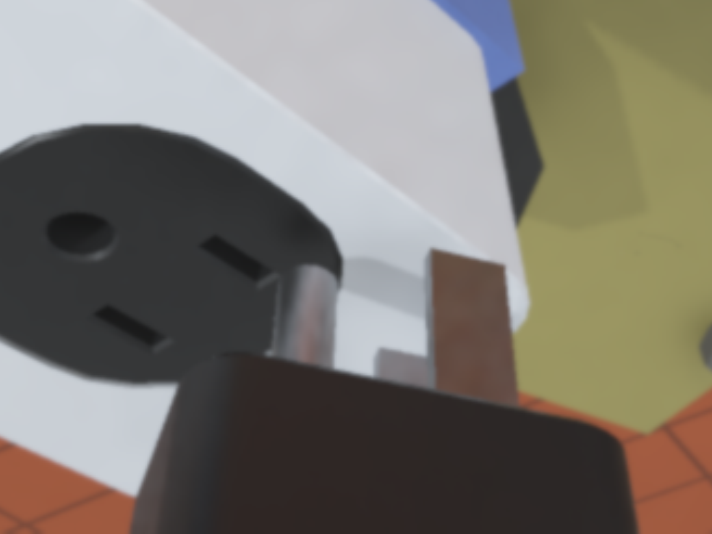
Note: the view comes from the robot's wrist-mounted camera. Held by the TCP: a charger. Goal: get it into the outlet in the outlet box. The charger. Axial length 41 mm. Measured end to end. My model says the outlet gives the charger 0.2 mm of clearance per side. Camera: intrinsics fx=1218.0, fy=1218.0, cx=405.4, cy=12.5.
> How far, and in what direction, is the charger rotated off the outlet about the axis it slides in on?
31.0 degrees counterclockwise
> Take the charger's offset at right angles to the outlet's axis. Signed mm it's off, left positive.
-20 mm
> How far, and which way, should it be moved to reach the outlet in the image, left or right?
20 mm left
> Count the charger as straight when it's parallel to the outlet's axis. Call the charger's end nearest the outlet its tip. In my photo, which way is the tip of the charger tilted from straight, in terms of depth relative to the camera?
Away from the camera
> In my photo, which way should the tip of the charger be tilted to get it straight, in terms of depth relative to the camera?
Toward the camera
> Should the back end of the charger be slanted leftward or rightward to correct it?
It should be slanted rightward.
